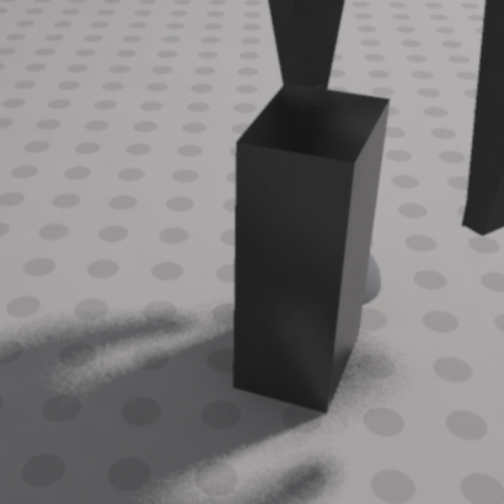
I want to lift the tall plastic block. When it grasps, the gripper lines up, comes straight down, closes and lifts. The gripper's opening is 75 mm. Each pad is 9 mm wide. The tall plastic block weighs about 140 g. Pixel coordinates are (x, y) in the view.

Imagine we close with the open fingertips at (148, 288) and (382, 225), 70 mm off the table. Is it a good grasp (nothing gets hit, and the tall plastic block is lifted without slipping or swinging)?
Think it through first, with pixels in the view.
Way in: clear.
The fingers overlap it by 27 mm from their tips.
They only catch its edge, so the first finger pushes it aside.
Answer: No
